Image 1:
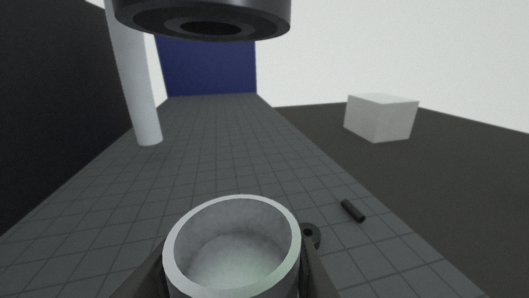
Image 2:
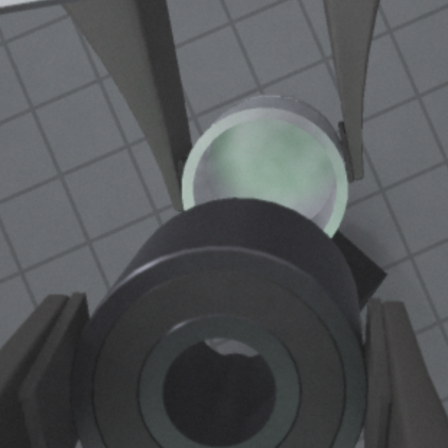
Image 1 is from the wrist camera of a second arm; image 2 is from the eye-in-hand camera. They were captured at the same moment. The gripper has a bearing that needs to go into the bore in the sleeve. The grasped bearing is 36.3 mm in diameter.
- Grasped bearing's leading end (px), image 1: (211, 29)
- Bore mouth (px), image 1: (235, 231)
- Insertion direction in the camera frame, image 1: [0.00, 0.95, 0.32]
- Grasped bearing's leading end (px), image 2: (240, 314)
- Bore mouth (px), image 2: (265, 190)
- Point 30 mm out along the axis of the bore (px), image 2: (249, 239)
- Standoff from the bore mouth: 5.87 cm
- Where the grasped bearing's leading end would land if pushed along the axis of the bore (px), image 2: (273, 186)
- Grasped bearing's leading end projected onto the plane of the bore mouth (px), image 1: (227, 232)

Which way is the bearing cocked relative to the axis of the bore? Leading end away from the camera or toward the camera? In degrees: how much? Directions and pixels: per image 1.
0.0 degrees

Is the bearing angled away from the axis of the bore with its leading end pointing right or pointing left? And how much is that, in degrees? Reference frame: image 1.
Right, 0.1 degrees
